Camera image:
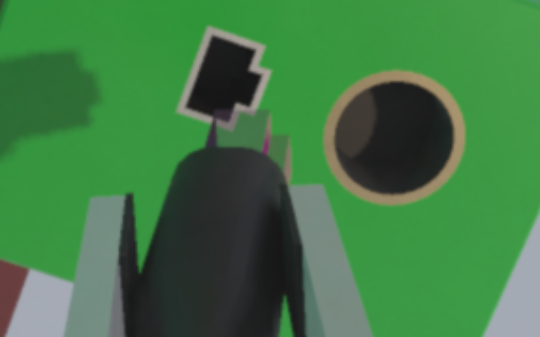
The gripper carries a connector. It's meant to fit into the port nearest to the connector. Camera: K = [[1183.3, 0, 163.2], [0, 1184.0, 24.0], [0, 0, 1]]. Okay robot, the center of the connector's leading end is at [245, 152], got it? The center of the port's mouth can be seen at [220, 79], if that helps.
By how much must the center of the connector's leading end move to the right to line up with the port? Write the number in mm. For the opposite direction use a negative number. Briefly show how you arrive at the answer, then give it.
Tip at [245, 152], port at [220, 79]
Gap along the axis ≈ 33.8 mm
Pushed straight in, it lands at [233, 77]
Its miss has a component of 12.6 px to the right
Scale that way ≈ 6.7 px/mm
Offset = 12.6 / 6.7 = 1.9 mm
Answer: -1.9
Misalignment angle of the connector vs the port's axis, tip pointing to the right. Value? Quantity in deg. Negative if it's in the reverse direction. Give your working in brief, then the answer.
Tip at [245, 152]
30 mm back along its center line: [214, 289]
If it were straight, that would be at [262, 255]
The difference has a component of 51.9 px to the left
At about 10.25 px/mm, that's 51.9 / 10.25 = 5.1 mm
Its rear end leans asin(5.1 / 30) = 10° that way, so its tip points to the right
Answer: 10
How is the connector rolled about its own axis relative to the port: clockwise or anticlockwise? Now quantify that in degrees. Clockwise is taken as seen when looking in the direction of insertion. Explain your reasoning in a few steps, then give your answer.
Across its tip, its midline runs from [209, 152] to [281, 152]
Matched to the port, that would run from [211, 139] to [279, 165]
So it's rolled about 23° anticlockwise
Answer: 23° anticlockwise
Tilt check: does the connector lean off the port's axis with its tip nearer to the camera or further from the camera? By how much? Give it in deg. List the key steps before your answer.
If it were straight, the connector would be seen about 20° from end-on
It's seen about 27° from end-on
Its rear end leans 27 - 20 = 7° further from the camera, so its tip points nearer to the camera
Answer: 7° nearer
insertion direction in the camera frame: [0.01, -0.23, 0.97]
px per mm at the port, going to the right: 6.7
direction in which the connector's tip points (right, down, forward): [0.16, -0.35, 0.92]
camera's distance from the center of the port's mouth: 17.7 cm
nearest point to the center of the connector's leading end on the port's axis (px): [229, 154]
